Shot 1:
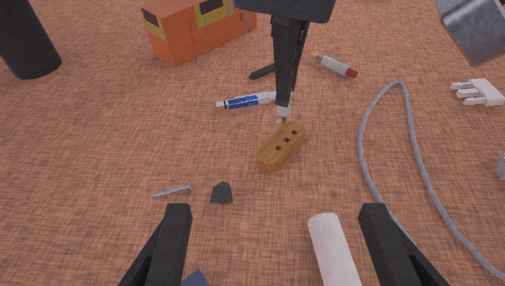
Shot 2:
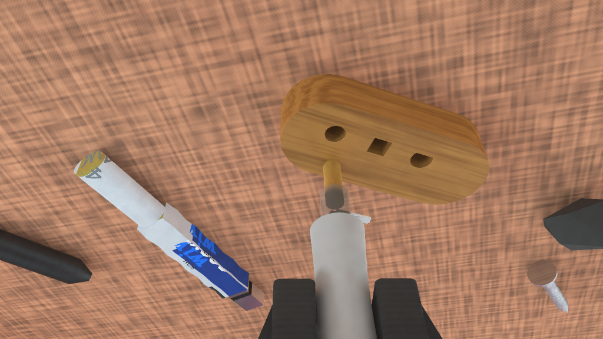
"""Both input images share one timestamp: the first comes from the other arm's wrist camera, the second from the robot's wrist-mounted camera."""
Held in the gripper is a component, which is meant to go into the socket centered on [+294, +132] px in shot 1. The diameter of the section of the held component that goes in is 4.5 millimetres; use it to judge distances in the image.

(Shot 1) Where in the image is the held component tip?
(283, 129)

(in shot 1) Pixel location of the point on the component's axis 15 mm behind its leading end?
(283, 117)

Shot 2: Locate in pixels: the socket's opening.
(335, 134)

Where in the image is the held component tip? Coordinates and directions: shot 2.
(331, 164)

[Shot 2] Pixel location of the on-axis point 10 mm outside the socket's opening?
(337, 162)

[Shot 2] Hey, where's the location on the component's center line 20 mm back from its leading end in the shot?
(336, 223)

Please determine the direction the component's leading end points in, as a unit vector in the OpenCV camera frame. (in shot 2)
[-0.02, -0.69, 0.72]

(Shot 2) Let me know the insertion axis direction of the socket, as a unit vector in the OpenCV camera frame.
[-0.01, -0.70, 0.72]

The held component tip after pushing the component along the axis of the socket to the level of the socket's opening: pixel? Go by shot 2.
(331, 164)

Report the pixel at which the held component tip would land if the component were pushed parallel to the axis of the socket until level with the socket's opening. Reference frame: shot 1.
(283, 129)

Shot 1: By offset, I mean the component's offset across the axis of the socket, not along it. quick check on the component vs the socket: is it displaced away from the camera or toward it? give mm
away from the camera, 2.5 mm

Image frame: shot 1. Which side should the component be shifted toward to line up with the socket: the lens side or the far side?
the lens side

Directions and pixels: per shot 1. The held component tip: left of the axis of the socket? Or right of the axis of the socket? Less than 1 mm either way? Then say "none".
Left
